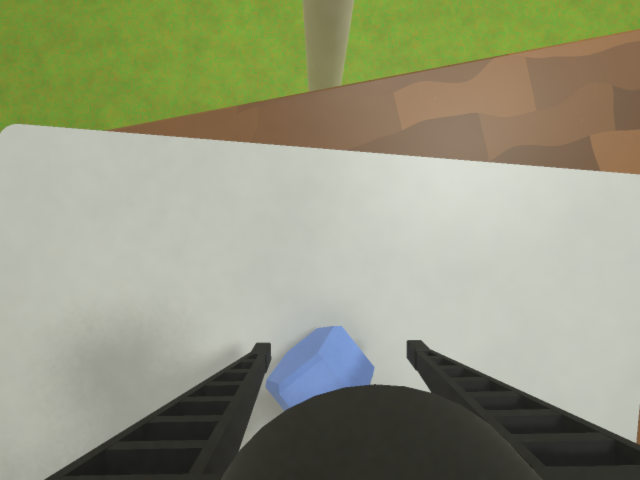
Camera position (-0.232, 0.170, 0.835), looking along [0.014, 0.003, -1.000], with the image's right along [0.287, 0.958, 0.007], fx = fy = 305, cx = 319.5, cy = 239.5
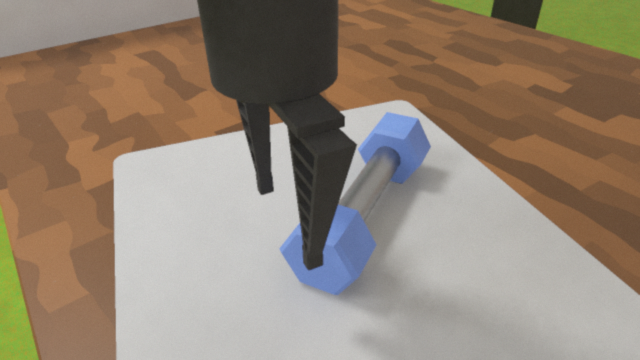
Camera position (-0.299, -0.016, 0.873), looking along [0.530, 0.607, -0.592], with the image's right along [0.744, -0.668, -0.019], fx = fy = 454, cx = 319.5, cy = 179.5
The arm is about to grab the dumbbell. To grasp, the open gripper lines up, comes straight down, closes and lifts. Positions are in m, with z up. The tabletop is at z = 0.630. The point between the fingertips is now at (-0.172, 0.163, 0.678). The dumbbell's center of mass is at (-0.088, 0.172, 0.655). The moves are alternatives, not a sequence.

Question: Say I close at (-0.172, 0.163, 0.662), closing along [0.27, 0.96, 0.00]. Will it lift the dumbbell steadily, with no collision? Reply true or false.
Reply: false

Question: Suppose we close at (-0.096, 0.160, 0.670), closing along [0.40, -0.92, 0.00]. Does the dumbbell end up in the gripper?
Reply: No.

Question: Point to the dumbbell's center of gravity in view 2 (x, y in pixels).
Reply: (365, 190)

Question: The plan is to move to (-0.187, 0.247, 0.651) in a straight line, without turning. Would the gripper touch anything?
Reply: No
